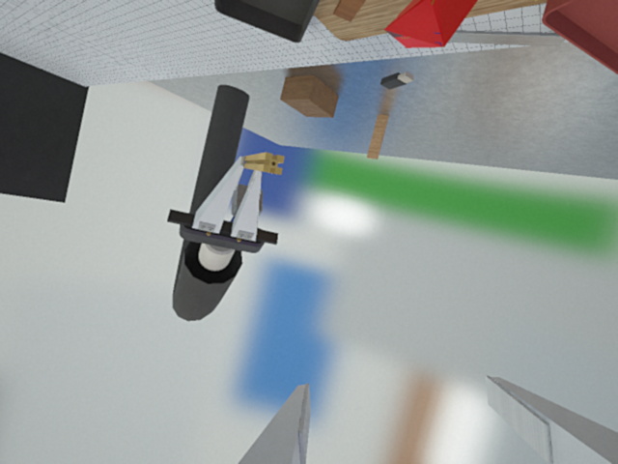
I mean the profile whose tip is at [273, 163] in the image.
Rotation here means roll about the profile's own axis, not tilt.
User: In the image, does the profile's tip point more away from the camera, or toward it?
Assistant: Toward
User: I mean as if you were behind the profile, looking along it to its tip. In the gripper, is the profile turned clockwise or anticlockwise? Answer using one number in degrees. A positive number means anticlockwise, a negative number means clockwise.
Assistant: -5
